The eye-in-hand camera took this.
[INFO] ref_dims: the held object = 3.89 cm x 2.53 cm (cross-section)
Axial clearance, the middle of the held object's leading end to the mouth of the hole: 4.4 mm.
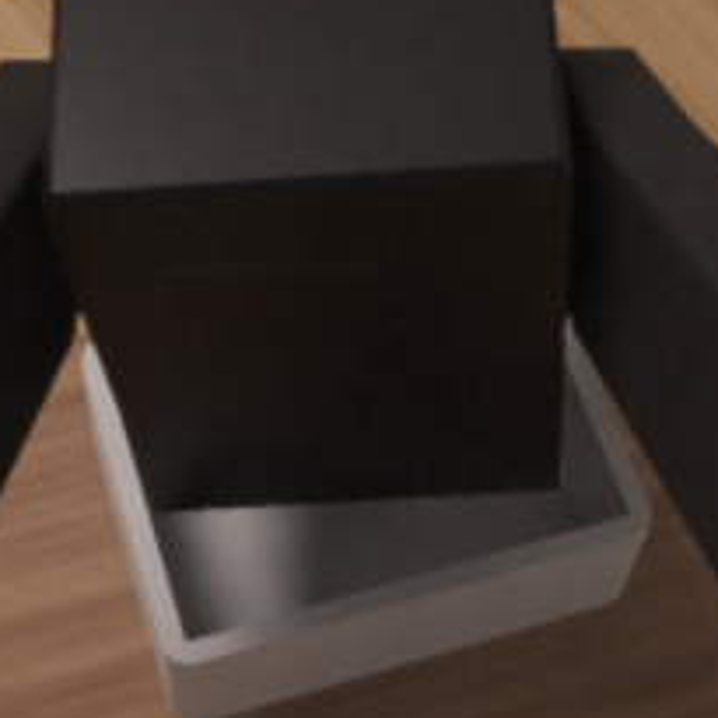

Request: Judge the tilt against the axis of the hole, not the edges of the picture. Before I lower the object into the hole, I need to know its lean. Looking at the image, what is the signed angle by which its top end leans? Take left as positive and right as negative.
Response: 6°
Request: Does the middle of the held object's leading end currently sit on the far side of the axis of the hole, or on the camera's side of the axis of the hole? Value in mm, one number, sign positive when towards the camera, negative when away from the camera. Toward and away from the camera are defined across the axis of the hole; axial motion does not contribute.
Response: -2.7
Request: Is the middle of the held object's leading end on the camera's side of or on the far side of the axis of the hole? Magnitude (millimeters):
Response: far side, 2.7 mm
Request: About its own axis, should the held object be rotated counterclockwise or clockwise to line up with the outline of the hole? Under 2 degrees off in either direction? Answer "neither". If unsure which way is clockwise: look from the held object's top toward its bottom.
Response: counterclockwise
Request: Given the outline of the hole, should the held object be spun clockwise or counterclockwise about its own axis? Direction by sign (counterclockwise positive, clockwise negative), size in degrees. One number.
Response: 16
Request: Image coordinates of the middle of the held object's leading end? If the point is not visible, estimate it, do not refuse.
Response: (353, 389)
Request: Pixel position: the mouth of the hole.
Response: (361, 434)
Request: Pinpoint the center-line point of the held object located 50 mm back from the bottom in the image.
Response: (308, 100)
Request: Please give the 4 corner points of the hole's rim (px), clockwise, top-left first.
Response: (102, 357), (518, 248), (630, 514), (185, 642)
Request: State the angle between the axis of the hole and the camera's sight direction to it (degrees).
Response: 26 degrees
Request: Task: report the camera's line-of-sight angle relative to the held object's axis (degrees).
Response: 27 degrees
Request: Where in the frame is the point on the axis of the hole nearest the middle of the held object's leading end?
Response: (363, 415)
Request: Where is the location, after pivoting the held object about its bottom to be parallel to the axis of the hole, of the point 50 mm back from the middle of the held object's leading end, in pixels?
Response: (376, 98)
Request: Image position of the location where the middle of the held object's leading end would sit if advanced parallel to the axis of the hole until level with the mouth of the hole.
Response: (351, 409)
